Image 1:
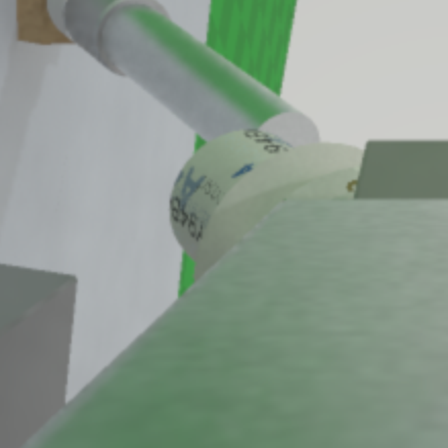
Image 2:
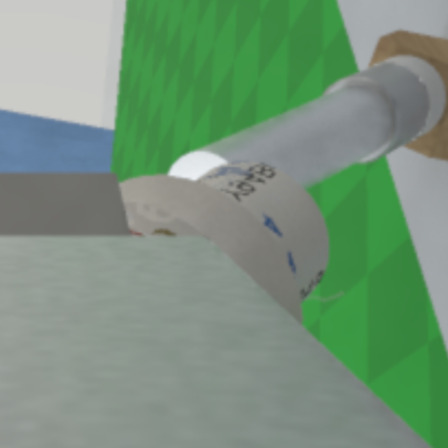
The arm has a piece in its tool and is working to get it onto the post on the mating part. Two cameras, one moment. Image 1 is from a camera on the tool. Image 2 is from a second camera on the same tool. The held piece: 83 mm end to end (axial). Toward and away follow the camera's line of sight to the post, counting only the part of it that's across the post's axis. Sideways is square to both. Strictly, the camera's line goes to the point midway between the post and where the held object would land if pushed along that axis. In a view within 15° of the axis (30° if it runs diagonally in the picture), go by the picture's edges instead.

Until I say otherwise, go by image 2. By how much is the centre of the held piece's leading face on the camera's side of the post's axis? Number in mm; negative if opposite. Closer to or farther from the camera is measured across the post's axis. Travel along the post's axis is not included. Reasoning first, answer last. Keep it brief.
Image 2: leading end at (252, 236), post at (204, 195)
Image 1: leading end at (240, 200), post at (284, 151)
Let g be the gap along the axis, d the offset away from image 2's camera, and s the offset downward in image 2
s ≈ 9.1 mm
In image 2 it looks -3.7 mm out along the axis: 0.55 g + 0.84 d - 0.04 s = -3.7
In image 1 it looks 10.3 mm across the axis (down is positive): -1.0 d - 0.04 s = 10.3
Solving: g = 10.2 mm, d = -10.7 mm
So: +10.7
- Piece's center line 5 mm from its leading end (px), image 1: (254, 212)
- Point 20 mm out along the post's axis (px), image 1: (349, 200)
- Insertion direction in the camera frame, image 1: [-0.62, -0.48, 0.62]
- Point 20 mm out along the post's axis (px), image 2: (135, 229)
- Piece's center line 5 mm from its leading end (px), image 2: (237, 249)
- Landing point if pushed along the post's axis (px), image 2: (284, 218)
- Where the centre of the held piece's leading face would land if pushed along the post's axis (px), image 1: (209, 173)
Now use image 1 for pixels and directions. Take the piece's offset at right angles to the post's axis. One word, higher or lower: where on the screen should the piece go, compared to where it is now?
higher
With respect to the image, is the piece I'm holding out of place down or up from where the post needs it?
down
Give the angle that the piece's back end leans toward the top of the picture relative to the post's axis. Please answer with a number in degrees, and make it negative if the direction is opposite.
+1
